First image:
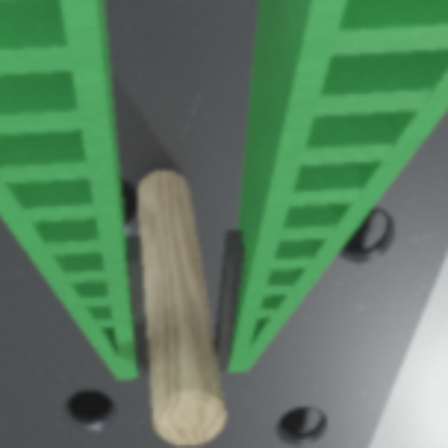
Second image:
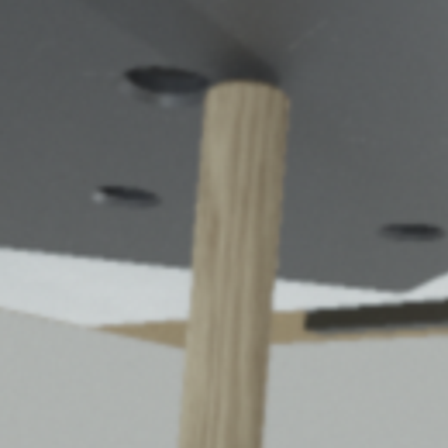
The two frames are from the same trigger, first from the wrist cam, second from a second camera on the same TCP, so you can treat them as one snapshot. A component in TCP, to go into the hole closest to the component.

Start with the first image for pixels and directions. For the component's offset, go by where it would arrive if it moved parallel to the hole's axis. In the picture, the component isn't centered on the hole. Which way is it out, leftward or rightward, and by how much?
Rightward, 11.5 mm

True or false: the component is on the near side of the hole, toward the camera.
True

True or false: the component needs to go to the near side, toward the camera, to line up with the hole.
False
